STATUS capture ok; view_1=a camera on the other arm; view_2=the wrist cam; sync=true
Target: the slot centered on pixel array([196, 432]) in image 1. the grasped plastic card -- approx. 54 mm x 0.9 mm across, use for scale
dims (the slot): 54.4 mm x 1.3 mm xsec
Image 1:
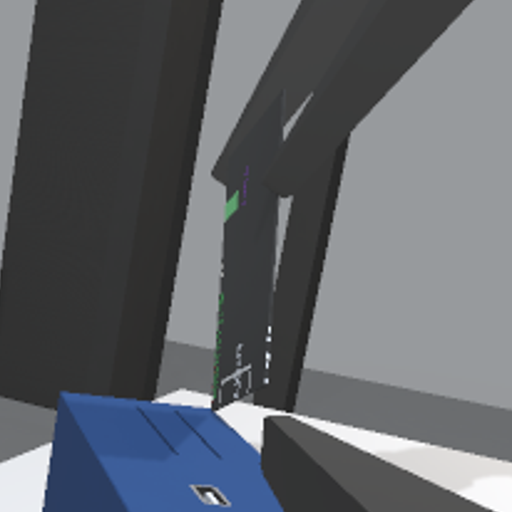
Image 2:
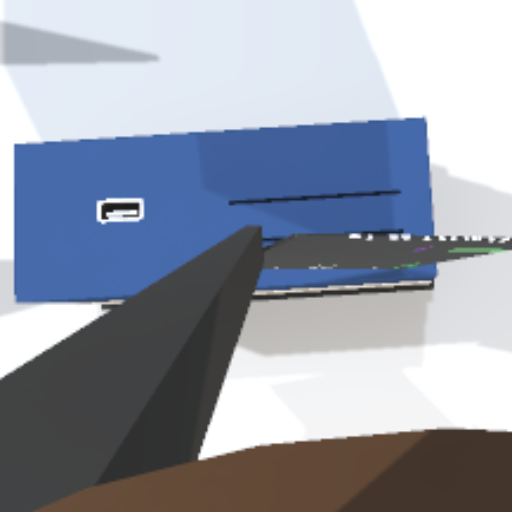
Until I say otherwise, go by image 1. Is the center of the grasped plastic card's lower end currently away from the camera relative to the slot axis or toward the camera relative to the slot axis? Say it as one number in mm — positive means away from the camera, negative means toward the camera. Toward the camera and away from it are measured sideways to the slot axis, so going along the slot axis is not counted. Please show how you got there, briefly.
Tip at [237, 400], slot at [196, 432]
Gap along the axis ≈ 11.2 mm
Pushed straight in, it lands at [230, 436]
Its miss has a component of 2.4 px away from the camera
Scale that way ≈ 0.76 px/mm
Offset = 2.4 / 0.76 = 3.2 mm
So: +3.2
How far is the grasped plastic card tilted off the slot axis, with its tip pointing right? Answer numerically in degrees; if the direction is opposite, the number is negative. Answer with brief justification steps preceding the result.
Tip at [237, 400]
50 mm back along its center line: [247, 238]
If it were straight, that would be at [269, 231]
The difference has a component of 19.4 px left
At about 3.51 px/mm, that's 19.4 / 3.51 = 5.5 mm
Its tail end leans asin(5.5 / 50) = 6° that way, so its tip points right
So: +6
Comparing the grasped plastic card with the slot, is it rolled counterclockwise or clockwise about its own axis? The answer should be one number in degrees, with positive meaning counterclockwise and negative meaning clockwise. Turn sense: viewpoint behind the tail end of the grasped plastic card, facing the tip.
-3
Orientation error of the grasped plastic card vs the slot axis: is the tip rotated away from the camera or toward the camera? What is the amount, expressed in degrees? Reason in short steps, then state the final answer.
If it were straight, the grasped plastic card would be seen about 79° from end-on
It's seen about 99° from end-on
Its tail end leans 99 - 79 = 20° away from the camera, so its tip points toward the camera
So: Toward, 20°
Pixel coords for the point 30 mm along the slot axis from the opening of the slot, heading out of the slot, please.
[214, 334]
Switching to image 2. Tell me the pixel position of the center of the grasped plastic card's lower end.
[314, 267]
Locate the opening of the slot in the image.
[317, 236]
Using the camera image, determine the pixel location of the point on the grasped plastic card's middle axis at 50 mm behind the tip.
[371, 253]
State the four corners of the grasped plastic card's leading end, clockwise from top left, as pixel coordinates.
[227, 266], [394, 266], [394, 269], [227, 269]
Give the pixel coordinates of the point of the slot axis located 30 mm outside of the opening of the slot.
[305, 226]
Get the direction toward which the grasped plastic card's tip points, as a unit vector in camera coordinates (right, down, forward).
[-0.36, 0.13, 0.92]
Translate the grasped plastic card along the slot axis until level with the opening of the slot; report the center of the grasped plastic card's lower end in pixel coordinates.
[318, 269]
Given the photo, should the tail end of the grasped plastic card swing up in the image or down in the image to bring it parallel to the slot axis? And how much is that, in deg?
Down, 1°
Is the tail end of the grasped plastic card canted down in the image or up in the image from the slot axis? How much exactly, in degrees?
Up, 1°
